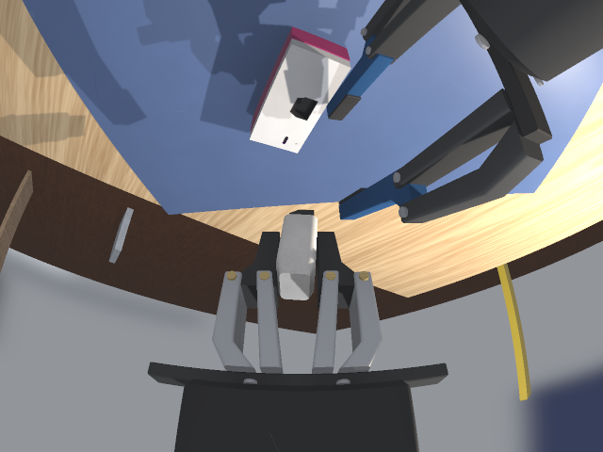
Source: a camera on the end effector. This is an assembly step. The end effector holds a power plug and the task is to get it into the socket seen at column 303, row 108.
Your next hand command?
Tilt the power plug's back end 3.7° right and 20.4° away from the camera, pivoting on its tip. Turn it 23.4° clockwise, as seen from its back end. Move the power plug 1 mm right and 17 mm toward the camera. Then push it straight in.
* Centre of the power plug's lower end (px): (301, 222)
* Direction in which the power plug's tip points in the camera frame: [0.07, -0.63, 0.78]
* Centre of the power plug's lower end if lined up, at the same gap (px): (303, 205)
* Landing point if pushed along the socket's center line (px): (301, 125)
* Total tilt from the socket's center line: 20.7°
